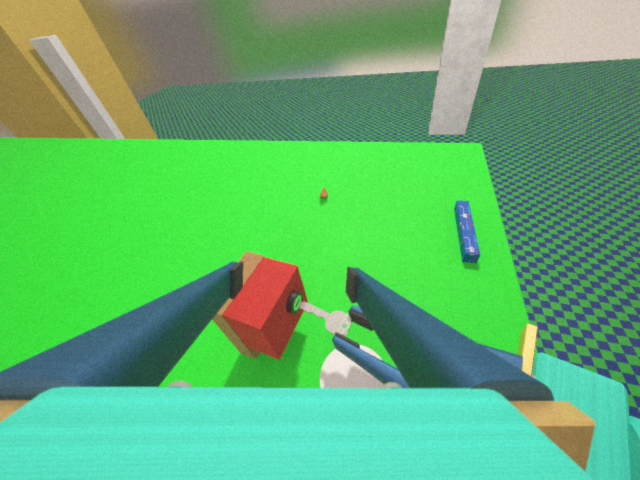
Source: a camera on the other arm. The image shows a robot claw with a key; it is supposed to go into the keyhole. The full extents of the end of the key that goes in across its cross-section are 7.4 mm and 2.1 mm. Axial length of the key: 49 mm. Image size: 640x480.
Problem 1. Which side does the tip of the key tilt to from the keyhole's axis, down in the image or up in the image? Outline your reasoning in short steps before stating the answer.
Tip at (299, 304)
30 mm back along its center line: (328, 318)
If it were straight, that would be at (332, 314)
The difference has a component of 4.9 px down in the image
At about 1.27 px/mm, that's 4.9 / 1.27 = 3.9 mm
Its tail end leans asin(3.9 / 30) = 7° that way, so its tip points up in the image
=> up
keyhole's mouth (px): (297, 303)
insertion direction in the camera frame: [-0.92, -0.20, 0.35]
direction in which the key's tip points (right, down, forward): [-0.82, -0.27, 0.50]
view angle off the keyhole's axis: 68°
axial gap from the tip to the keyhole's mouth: 2.8 mm
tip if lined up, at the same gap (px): (300, 303)
